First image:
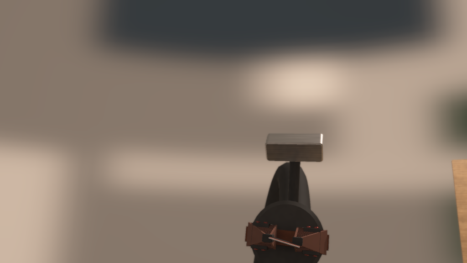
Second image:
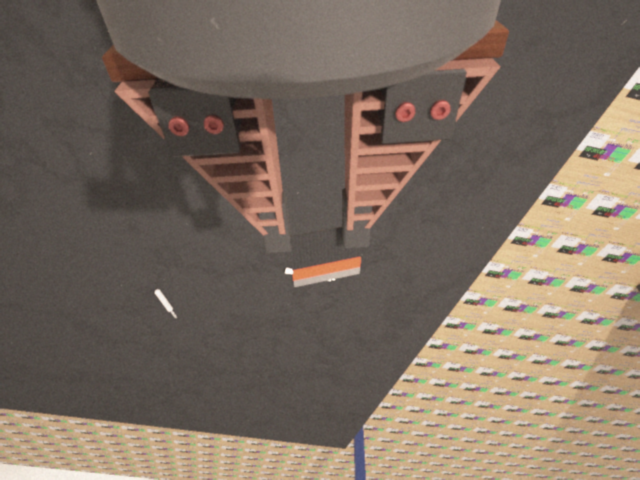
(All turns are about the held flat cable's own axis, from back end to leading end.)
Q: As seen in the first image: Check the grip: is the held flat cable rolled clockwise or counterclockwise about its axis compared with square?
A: Clockwise
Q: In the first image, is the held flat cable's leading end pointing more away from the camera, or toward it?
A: Toward
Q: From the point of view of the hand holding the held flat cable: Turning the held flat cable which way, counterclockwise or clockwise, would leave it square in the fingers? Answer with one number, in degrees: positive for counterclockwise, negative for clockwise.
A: -11
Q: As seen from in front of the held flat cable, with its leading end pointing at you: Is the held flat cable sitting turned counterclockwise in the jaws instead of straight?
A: No
